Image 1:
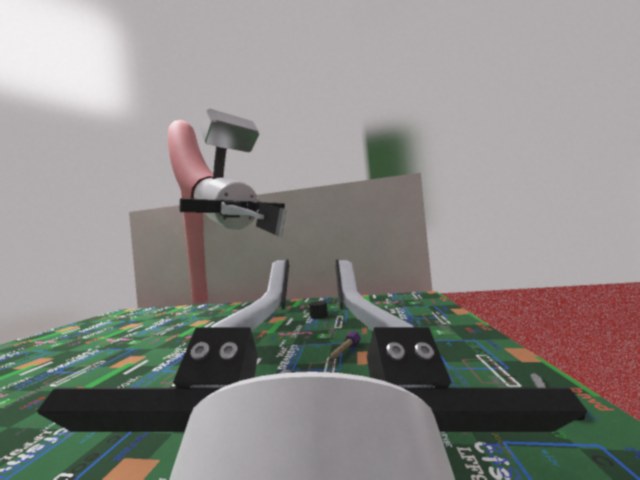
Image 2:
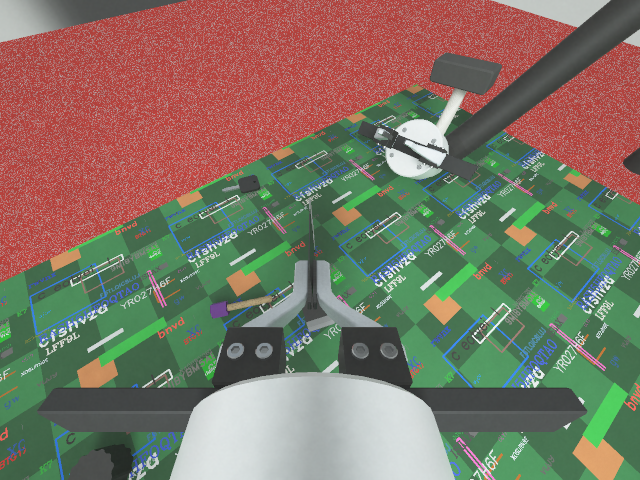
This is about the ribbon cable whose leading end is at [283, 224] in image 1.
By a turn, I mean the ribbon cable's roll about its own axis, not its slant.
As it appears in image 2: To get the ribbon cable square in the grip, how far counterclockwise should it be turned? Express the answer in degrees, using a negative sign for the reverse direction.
-5

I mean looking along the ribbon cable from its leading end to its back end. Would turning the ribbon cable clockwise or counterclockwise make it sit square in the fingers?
Counterclockwise

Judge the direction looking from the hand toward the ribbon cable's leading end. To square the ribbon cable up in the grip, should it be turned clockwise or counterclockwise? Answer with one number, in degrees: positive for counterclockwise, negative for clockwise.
-5

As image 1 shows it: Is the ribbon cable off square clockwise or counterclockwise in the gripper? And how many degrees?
5° clockwise
